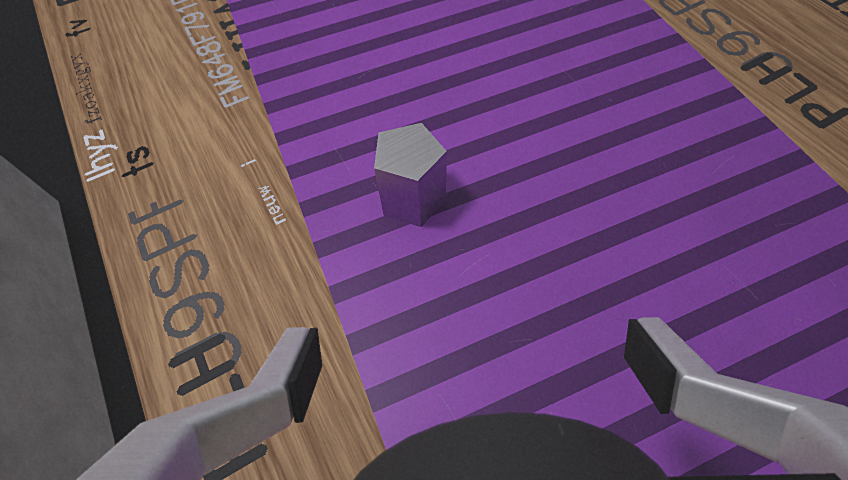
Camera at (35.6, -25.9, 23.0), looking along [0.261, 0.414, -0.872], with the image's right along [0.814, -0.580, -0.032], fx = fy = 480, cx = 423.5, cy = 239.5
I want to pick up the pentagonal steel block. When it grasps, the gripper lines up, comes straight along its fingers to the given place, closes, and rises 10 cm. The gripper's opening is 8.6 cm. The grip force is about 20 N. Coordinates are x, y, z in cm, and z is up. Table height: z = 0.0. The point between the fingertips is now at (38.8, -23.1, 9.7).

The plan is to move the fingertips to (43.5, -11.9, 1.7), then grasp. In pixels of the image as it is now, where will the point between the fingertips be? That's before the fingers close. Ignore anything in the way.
(405, 175)

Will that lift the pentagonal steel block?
Yes.
